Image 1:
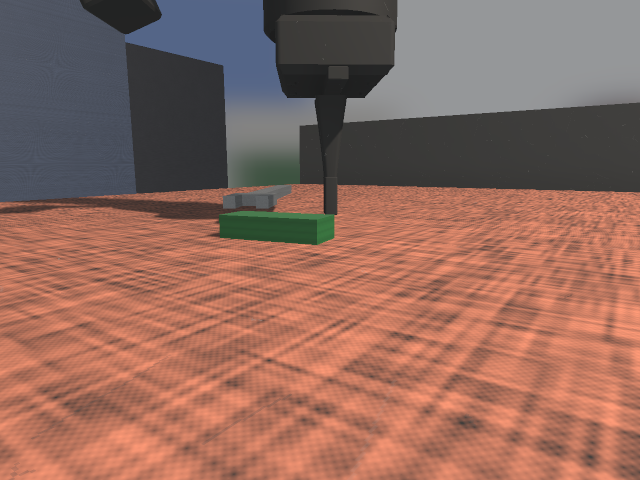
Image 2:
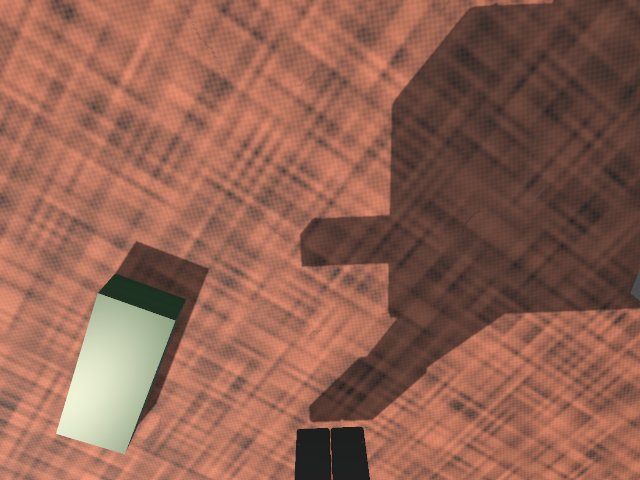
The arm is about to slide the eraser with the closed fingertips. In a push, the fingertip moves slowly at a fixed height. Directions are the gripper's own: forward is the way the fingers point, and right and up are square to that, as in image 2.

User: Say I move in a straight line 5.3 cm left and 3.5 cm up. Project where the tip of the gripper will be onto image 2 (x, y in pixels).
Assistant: (136, 347)

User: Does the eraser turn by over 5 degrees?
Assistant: Yes.
